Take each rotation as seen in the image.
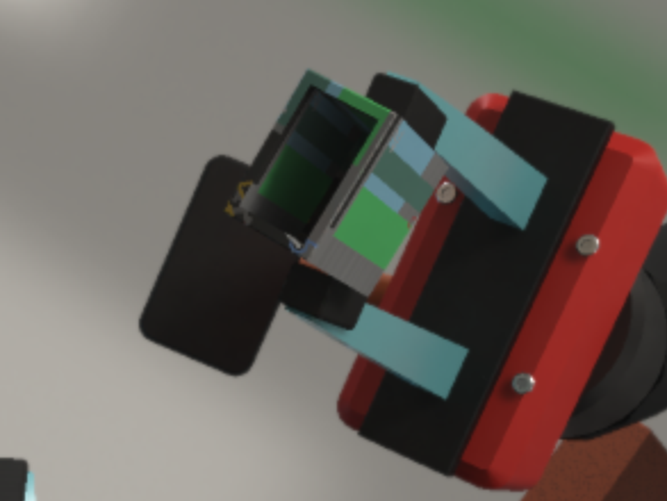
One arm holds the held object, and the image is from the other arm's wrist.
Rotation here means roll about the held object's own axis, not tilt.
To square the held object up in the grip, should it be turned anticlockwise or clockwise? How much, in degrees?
anticlockwise, 8°

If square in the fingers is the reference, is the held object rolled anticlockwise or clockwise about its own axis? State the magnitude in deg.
clockwise, 8°
